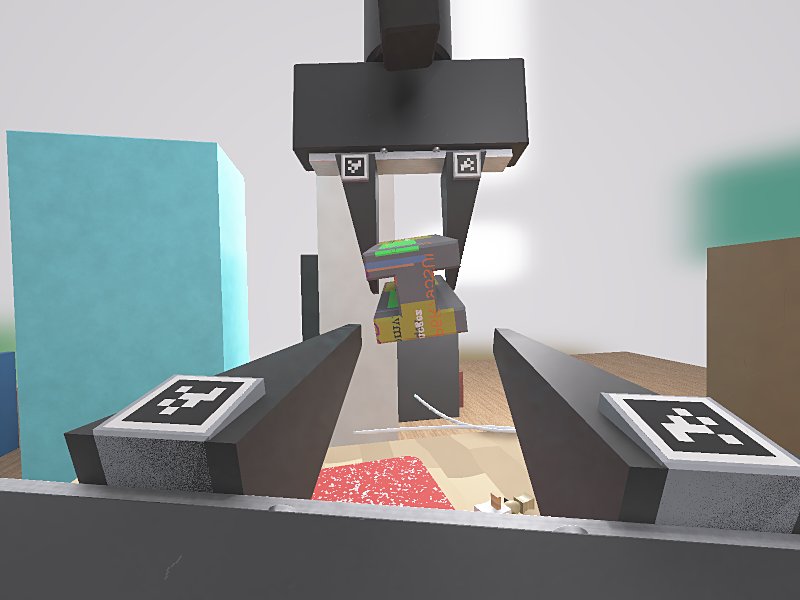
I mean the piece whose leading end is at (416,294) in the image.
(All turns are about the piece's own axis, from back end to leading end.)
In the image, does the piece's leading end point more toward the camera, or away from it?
Toward

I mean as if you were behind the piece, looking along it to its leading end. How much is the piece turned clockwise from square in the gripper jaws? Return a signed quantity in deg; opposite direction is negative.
7

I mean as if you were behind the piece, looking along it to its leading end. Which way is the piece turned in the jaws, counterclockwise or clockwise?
Clockwise
